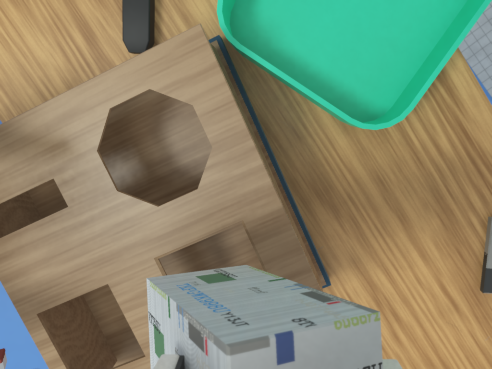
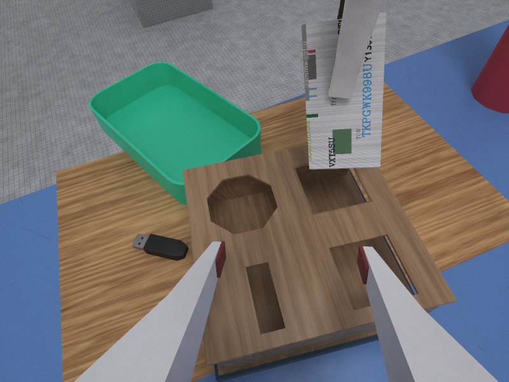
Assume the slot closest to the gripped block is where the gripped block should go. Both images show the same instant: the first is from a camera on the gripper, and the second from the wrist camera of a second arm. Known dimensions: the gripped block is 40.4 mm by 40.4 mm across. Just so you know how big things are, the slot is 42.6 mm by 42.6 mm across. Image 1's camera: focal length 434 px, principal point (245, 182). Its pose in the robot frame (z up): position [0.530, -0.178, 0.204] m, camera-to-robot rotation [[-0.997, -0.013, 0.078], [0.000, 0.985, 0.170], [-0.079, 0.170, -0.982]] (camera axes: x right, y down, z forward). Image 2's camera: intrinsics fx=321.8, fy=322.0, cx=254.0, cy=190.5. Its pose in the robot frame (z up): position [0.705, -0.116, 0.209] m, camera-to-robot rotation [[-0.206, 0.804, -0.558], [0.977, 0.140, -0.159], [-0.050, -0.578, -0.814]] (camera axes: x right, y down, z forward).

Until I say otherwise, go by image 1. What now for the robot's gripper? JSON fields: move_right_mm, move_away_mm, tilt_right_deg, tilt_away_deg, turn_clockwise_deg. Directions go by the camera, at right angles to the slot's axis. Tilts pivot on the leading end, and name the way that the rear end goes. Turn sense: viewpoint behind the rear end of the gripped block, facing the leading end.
{"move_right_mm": 1.4, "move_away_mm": -4.0, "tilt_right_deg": -23, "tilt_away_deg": 21, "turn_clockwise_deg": -24}
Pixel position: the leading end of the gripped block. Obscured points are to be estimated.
(200, 322)
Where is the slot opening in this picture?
(218, 283)
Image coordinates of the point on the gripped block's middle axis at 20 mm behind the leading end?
(219, 338)
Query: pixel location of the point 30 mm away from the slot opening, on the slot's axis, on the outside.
(208, 313)
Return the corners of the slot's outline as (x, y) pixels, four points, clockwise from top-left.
(157, 259), (241, 223), (280, 306), (197, 339)
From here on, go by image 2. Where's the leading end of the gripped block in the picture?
(343, 157)
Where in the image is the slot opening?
(331, 183)
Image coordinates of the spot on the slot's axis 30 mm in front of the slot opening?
(338, 155)
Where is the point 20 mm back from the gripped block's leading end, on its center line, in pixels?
(343, 127)
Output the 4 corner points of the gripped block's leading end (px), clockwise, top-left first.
(314, 150), (372, 147), (379, 167), (310, 169)
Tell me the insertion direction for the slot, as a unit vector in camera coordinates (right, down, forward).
[0.05, 0.58, 0.81]
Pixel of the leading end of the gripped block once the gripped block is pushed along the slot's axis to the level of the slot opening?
(335, 186)
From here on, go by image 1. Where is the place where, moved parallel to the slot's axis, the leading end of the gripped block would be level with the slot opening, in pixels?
(213, 289)
